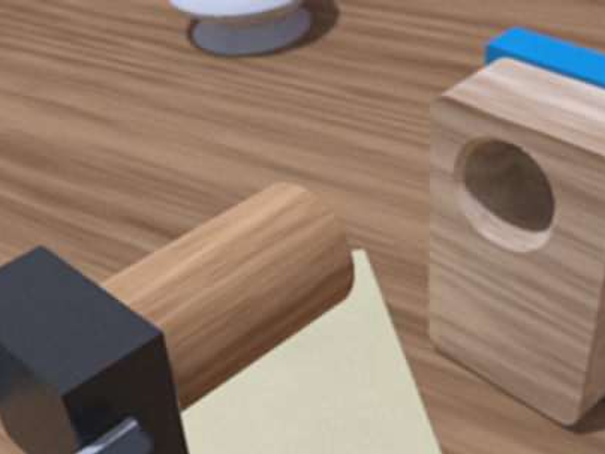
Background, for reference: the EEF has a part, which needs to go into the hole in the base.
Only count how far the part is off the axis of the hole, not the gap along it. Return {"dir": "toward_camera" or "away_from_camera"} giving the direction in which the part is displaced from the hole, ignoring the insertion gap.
{"dir": "toward_camera"}
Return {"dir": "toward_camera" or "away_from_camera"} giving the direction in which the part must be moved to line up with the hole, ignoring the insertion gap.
{"dir": "away_from_camera"}
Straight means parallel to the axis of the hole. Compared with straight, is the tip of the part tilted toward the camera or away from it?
The tip is tilted 3.6° away from the camera.
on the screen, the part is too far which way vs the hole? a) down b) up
b
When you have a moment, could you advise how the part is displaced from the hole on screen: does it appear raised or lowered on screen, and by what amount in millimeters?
Raised, 16.6 mm
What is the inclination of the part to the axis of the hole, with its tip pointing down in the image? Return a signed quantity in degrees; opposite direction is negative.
+1.0
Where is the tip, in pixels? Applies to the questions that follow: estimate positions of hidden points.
(305, 245)
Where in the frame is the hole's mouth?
(502, 195)
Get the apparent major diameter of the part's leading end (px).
135
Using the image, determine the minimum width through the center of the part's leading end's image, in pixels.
75
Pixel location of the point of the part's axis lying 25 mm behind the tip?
(215, 301)
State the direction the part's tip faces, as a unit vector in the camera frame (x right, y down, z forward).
[0.73, -0.51, 0.47]
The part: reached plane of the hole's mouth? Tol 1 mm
No
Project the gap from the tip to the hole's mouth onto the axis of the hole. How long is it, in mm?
65.0 mm
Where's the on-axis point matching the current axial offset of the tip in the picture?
(321, 327)
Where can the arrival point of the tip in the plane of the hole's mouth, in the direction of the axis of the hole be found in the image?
(501, 114)
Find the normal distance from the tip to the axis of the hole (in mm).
22.5
